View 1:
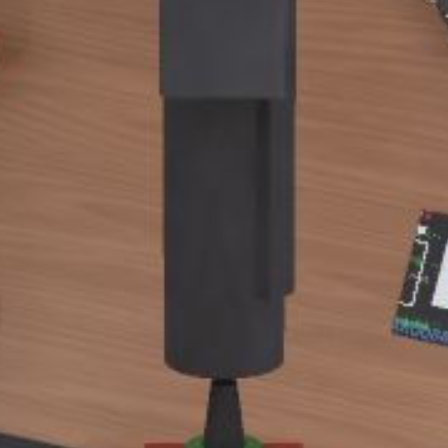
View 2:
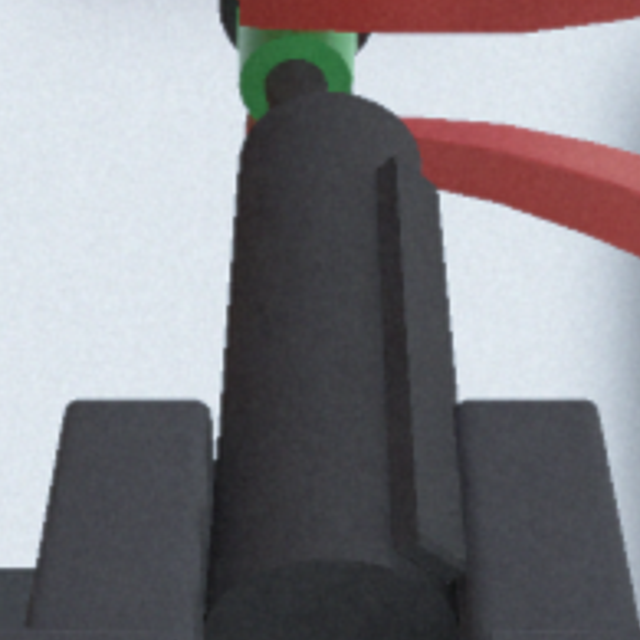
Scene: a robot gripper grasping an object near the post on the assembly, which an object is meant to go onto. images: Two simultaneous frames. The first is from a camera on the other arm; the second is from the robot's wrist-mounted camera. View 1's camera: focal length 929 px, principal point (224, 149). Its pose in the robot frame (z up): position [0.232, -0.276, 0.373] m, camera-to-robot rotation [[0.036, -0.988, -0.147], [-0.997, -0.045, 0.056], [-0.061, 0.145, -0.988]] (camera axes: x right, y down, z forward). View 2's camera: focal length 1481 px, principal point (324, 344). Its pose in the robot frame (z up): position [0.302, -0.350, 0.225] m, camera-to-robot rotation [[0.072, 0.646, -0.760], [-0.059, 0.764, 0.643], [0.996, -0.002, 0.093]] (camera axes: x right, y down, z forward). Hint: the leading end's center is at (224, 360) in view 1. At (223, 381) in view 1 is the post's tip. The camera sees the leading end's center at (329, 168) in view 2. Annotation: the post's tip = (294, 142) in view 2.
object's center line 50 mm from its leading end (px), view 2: (331, 567)
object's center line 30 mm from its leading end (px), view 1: (224, 162)
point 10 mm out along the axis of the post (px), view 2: (292, 202)
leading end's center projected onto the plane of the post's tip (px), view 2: (329, 142)
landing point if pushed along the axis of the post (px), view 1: (224, 389)
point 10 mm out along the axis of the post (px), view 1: (223, 318)
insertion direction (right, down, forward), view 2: [0.00, -0.67, 0.74]
